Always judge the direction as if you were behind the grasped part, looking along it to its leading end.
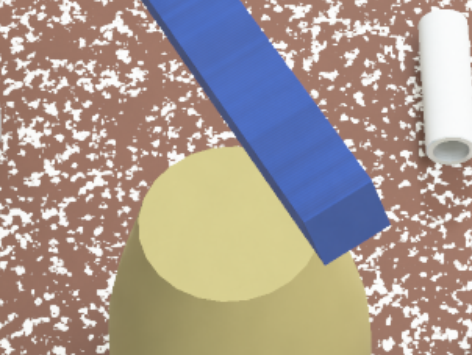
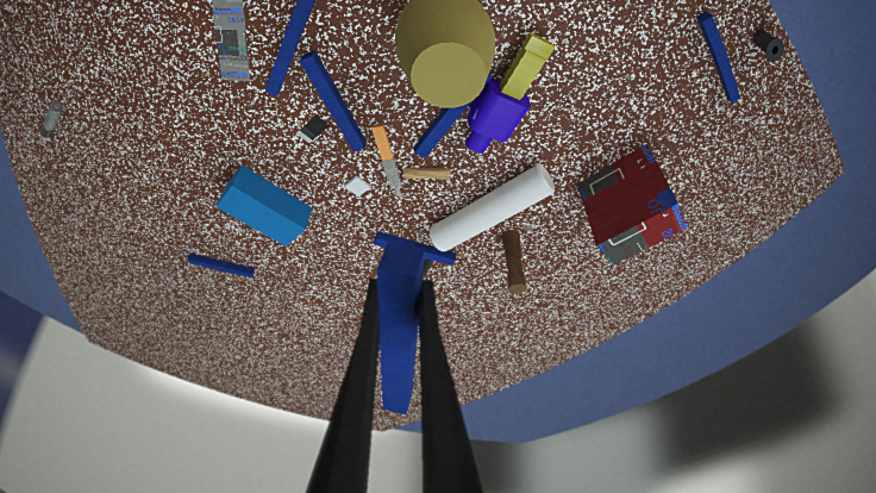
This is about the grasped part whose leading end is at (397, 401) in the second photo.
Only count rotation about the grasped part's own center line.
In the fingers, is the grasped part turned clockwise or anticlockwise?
Clockwise

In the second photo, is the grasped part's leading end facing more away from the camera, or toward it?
Away
